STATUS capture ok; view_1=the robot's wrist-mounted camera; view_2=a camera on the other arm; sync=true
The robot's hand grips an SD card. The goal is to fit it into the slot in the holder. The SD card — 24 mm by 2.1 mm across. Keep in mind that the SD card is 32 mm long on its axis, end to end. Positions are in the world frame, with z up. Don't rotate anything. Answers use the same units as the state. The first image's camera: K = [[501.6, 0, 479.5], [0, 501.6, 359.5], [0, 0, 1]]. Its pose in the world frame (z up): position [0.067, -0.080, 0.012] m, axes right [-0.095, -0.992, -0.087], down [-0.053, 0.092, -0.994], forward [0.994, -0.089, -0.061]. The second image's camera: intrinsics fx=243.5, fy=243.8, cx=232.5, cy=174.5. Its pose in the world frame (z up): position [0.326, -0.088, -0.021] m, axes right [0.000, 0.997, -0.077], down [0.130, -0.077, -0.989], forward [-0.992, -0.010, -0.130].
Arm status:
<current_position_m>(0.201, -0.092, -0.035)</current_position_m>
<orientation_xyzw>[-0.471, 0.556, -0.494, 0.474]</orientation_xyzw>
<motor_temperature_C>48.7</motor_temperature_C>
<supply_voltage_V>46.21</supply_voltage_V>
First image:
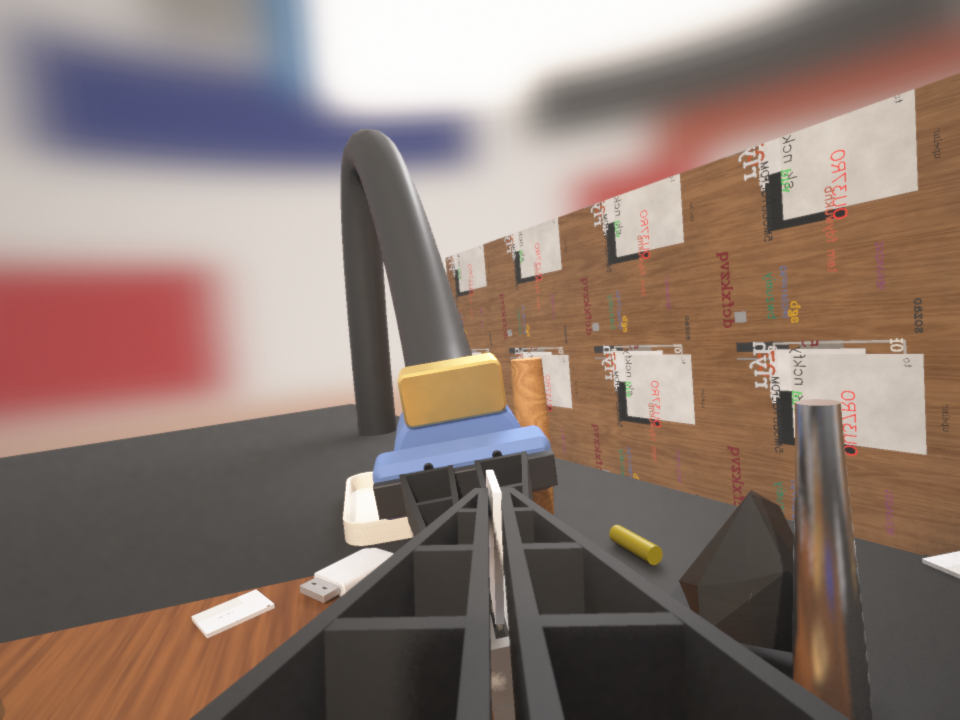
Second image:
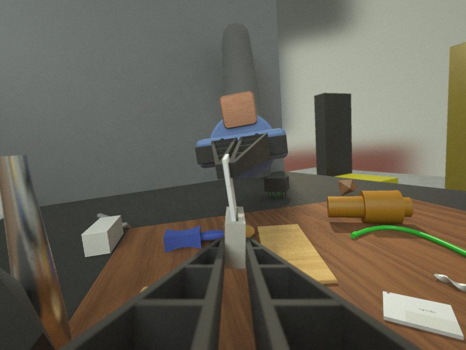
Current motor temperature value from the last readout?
48.7 C
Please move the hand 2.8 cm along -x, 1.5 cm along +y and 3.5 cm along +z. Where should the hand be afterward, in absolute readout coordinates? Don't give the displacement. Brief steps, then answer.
Now at (0.201, -0.092, -0.035)
Move by (-0.028, 0.015, 0.035)
x: 0.201 - 0.028 = 0.173
y: -0.092 + 0.015 = -0.077
z: -0.035 + 0.035 = 0.000
So: (0.173, -0.077, 0.000)
